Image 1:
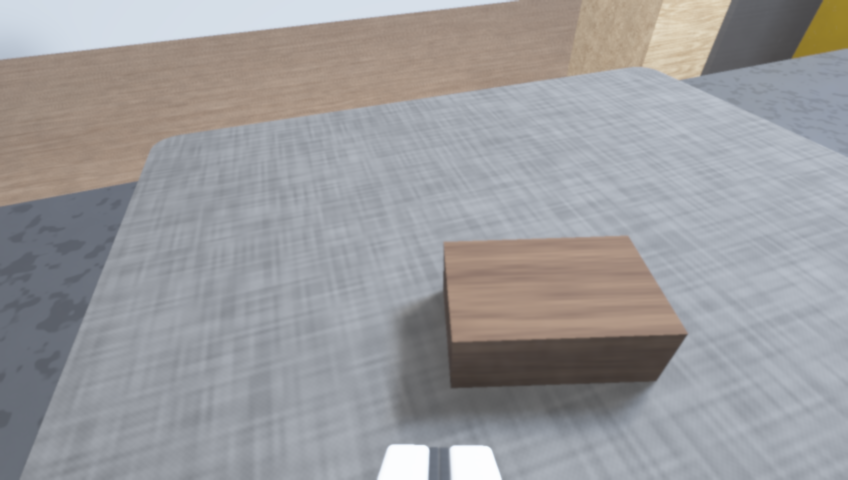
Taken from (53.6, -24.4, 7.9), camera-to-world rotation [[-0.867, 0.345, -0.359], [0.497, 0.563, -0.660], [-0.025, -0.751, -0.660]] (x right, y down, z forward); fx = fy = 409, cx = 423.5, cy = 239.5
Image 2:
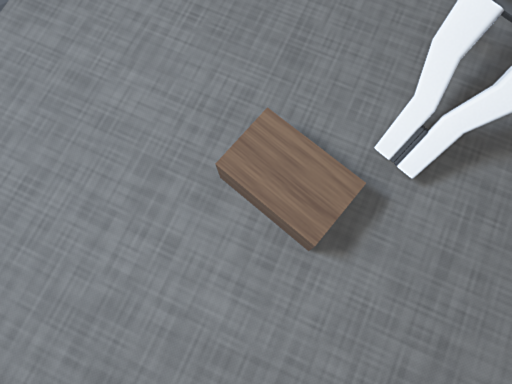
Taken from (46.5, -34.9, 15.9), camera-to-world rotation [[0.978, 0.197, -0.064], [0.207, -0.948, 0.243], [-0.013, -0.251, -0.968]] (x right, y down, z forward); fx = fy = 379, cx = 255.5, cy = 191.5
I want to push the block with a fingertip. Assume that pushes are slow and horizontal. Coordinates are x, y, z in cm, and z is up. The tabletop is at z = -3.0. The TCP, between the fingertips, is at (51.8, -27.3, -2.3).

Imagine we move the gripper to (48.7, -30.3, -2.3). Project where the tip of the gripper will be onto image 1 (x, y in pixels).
(475, 326)

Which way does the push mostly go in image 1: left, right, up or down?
up

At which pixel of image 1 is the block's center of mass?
(544, 307)

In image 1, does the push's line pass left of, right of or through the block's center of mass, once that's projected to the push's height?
Left of it

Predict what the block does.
It slides, and turns clockwise by about 20° (seen from above).
